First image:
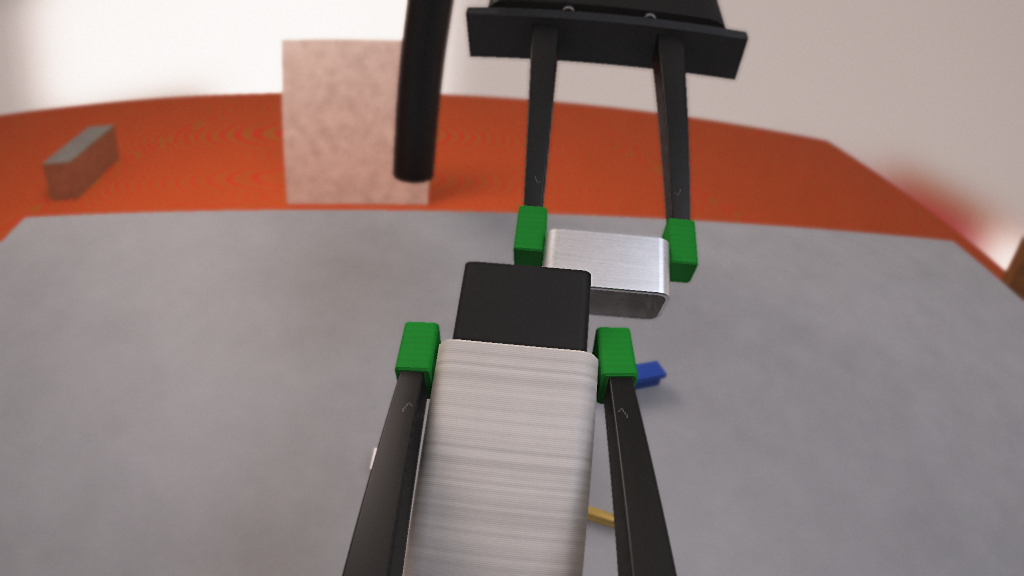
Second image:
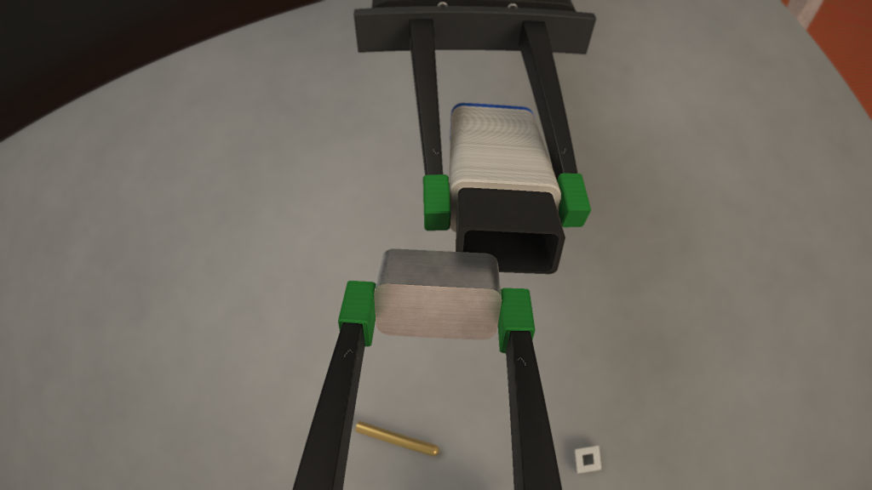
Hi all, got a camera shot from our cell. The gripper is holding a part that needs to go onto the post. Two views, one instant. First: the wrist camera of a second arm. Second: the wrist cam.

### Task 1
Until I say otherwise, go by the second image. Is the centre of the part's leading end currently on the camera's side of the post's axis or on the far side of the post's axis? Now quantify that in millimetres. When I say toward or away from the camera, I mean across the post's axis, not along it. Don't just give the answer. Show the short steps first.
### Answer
The second image: leading end at [439, 276], post at [509, 251]
The first image: leading end at [603, 303], post at [527, 281]
Let g be the gap along the axis, d the offset away from the second image's camera, and s the offset to the right in the second image
s ≈ -22.7 mm
In the second image it looks 5.0 mm out along the axis: 0.63 g + 0.77 d + 0.09 s = 5.0
In the first image it looks -3.9 mm out along the axis: 0.88 g - 0.47 d + 0.02 s = -3.9
Solving: g = 0.7 mm, d = 8.6 mm
So: far side, 8.6 mm

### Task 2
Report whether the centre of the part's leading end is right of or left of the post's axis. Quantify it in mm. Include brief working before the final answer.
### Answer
Leading end at [439, 276], post at [509, 251]
Gap along the axis ≈ 0.8 mm
Pushed straight on, it lands at [439, 275]
Its miss has a component of 71.7 px left
Scale that way ≈ 3.15 px/mm
Offset = 71.7 / 3.15 = 22.8 mm
So: left, 22.8 mm
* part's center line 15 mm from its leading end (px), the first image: [605, 257]
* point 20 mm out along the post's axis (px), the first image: [534, 220]
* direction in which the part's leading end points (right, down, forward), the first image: [-0.11, 0.90, -0.41]
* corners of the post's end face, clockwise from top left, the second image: [458, 226], [566, 232], [556, 274], [455, 270]
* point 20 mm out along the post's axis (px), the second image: [515, 296]
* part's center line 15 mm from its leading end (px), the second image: [437, 307]
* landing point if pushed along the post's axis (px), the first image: [602, 306]

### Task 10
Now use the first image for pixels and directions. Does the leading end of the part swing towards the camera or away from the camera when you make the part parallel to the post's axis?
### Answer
towards

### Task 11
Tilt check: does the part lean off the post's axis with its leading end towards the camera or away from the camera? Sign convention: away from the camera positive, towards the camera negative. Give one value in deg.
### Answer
+3
